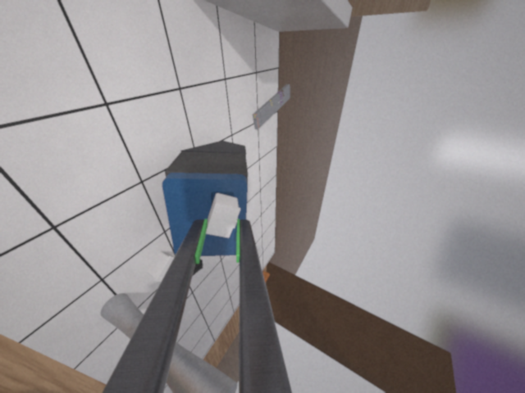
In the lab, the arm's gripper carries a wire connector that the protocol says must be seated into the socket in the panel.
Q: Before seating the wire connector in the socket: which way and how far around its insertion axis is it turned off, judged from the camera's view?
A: clockwise 18.0°
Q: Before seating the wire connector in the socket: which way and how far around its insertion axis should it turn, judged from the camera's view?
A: counterclockwise 18.0°
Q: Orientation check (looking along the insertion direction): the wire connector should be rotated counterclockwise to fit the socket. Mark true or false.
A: True
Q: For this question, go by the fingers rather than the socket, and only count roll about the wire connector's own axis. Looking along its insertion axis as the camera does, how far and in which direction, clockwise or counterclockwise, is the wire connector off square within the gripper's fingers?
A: It's 18.0° clockwise off square in the fingers.
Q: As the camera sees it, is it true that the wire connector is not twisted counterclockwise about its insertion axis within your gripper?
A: Yes
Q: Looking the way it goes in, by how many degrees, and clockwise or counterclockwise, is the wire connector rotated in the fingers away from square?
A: It's rotated 18.0° clockwise away from square.
